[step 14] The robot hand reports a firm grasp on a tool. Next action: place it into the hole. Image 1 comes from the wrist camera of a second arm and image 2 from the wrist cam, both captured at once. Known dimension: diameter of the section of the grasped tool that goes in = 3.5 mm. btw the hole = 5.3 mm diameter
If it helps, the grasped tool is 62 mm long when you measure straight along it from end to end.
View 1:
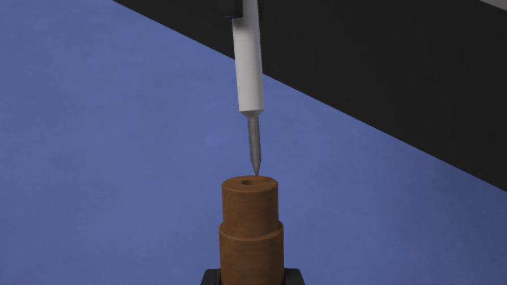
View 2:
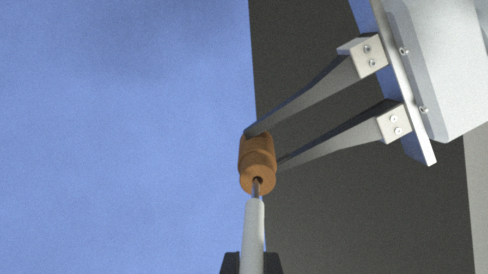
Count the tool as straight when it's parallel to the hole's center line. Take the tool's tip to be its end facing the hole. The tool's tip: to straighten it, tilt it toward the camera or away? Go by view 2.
Away, by 4°.
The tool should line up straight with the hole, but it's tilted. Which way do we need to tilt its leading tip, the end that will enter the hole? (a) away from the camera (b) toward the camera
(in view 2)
a
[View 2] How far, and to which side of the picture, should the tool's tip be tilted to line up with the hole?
2° to the left
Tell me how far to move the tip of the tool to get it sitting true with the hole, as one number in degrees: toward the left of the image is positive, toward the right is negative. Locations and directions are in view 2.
2°
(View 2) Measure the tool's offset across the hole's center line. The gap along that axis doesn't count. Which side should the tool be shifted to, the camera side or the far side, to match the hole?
The far side, 2.2 mm.
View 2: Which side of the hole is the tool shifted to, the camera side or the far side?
The camera side, 2.2 mm.
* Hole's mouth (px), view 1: (249, 182)
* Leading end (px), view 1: (257, 176)
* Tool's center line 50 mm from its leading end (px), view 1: (244, 8)
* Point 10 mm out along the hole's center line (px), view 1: (248, 150)
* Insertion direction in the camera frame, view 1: [0.03, 0.99, 0.17]
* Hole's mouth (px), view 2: (257, 180)
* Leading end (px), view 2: (256, 178)
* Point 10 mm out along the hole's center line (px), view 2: (257, 191)
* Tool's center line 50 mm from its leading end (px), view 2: (251, 261)
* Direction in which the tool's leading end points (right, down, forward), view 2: [0.06, -0.44, 0.90]
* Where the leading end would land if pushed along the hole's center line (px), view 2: (256, 176)
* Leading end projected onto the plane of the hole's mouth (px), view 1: (257, 182)
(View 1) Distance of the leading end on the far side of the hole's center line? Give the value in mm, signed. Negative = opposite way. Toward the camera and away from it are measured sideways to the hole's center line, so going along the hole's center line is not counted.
-0.4
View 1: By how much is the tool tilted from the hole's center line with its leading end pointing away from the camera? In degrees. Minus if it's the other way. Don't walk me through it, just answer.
-4
